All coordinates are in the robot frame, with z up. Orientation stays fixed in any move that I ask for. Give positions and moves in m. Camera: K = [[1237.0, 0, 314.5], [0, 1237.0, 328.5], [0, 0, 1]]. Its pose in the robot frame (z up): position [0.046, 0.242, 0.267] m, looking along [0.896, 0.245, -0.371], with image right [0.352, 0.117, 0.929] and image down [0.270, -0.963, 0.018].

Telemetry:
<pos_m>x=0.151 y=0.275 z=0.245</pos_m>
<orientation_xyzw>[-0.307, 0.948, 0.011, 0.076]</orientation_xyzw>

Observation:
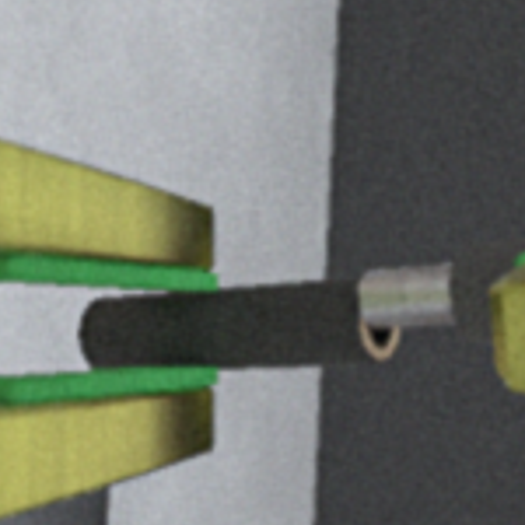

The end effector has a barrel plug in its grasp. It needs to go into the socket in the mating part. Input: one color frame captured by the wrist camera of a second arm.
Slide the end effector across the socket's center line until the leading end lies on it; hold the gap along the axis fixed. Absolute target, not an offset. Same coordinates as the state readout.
x=0.154 y=0.274 z=0.246
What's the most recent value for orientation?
[-0.307, 0.948, 0.011, 0.076]
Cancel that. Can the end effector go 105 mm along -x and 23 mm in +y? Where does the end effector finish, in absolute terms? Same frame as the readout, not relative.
x=0.046 y=0.298 z=0.245
